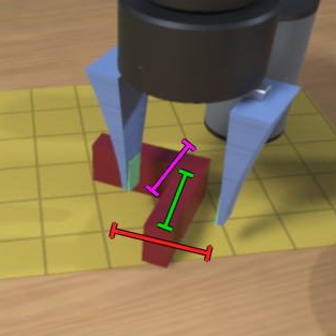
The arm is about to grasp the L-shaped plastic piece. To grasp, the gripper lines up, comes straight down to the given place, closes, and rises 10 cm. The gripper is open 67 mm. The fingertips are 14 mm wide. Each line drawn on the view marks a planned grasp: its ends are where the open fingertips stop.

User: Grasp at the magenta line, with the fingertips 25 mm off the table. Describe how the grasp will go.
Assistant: It's held firmly, and lifts cleanly.
